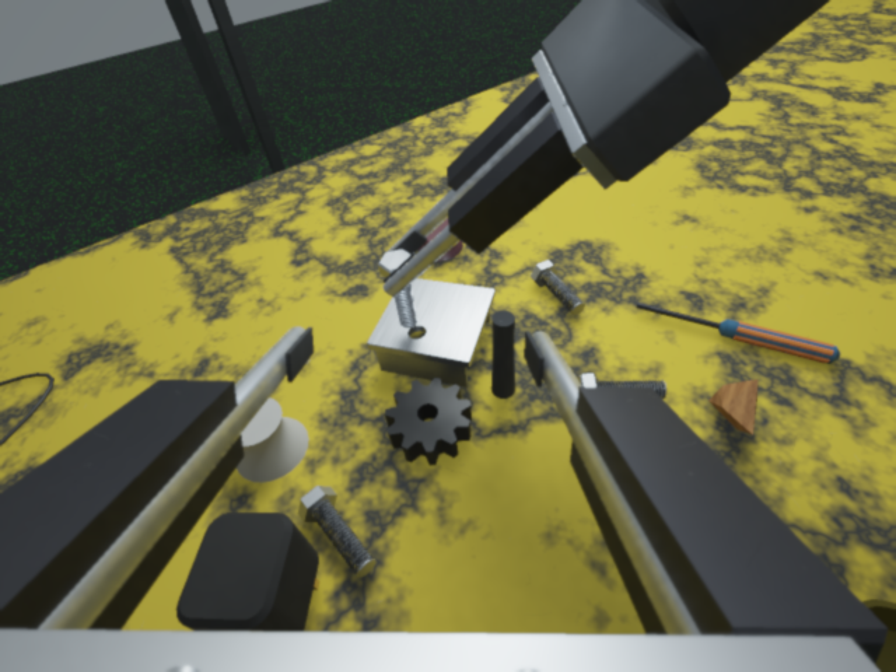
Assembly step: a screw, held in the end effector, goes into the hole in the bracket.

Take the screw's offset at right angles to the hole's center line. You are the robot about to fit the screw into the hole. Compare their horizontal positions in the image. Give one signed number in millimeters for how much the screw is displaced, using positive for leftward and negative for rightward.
+4.1 mm
